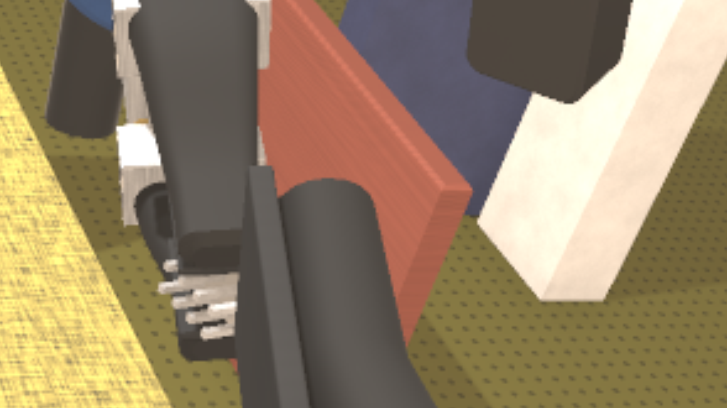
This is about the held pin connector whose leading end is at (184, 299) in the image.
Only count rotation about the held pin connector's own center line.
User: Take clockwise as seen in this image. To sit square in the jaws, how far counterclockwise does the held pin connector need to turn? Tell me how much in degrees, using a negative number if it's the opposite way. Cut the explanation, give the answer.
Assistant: 0.1
